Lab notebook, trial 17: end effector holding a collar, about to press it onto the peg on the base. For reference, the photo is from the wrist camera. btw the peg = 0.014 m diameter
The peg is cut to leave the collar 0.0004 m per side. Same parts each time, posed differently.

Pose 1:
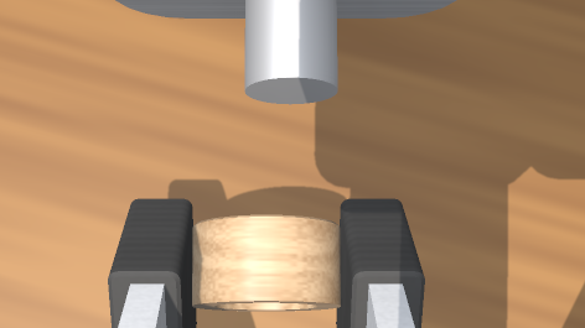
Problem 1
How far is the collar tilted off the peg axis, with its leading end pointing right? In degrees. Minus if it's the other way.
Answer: 0

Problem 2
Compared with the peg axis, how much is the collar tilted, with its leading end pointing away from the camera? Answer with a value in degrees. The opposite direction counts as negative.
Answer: 0
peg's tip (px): [291, 91]
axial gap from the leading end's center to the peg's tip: 20.9 mm

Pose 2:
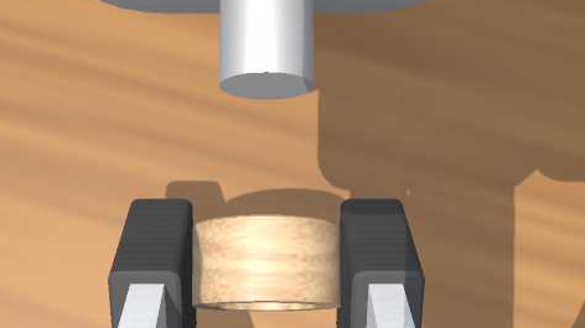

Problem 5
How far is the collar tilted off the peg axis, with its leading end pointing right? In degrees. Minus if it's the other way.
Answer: 0

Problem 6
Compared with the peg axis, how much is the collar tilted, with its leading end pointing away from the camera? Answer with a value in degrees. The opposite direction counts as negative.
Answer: 0
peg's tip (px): [266, 86]
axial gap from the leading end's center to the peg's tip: 21.0 mm

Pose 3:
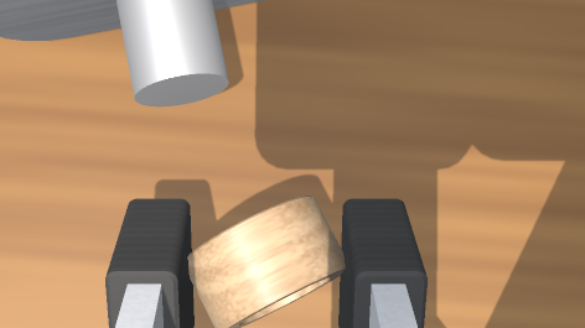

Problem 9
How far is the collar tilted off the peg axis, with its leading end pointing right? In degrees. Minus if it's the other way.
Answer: -16

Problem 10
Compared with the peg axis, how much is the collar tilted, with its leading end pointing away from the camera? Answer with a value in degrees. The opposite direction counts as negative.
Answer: 0
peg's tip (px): [181, 90]
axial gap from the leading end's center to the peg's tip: 22.0 mm
